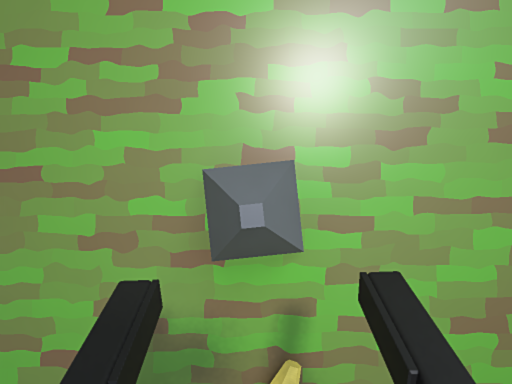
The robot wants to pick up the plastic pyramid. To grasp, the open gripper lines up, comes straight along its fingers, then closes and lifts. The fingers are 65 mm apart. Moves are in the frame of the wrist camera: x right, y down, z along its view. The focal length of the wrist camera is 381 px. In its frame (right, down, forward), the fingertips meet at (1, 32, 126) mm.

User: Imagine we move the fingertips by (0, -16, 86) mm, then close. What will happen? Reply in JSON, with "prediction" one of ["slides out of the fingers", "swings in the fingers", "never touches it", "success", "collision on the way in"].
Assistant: {"prediction": "success"}

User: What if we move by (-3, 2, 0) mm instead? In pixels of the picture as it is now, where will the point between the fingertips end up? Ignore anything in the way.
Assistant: (249, 296)

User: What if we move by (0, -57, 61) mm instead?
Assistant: (258, 141)
